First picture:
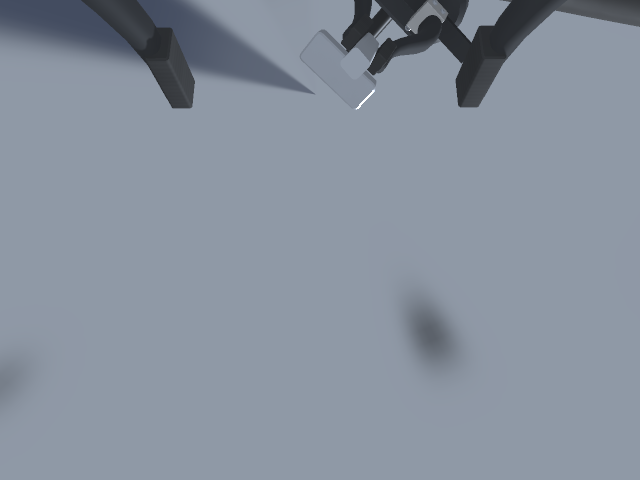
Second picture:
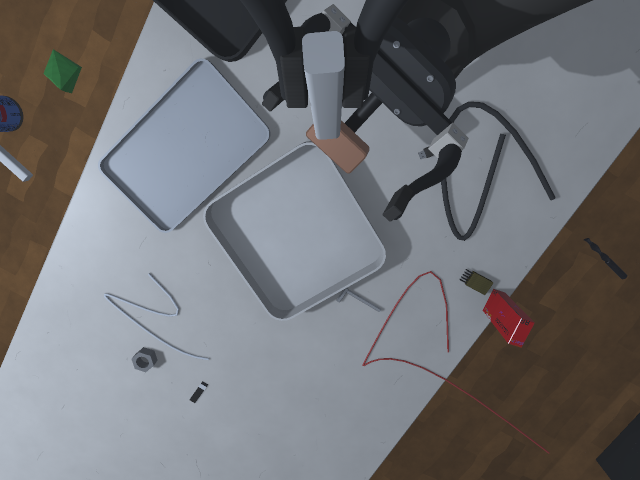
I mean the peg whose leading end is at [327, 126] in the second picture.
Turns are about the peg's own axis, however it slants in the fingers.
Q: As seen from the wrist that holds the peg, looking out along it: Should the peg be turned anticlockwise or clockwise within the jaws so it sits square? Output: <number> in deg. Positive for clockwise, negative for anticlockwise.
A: 4
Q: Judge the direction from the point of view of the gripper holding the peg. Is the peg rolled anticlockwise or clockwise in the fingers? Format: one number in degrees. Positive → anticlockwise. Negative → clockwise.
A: 4
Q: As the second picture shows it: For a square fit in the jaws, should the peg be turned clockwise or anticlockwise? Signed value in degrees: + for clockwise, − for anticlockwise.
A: 4
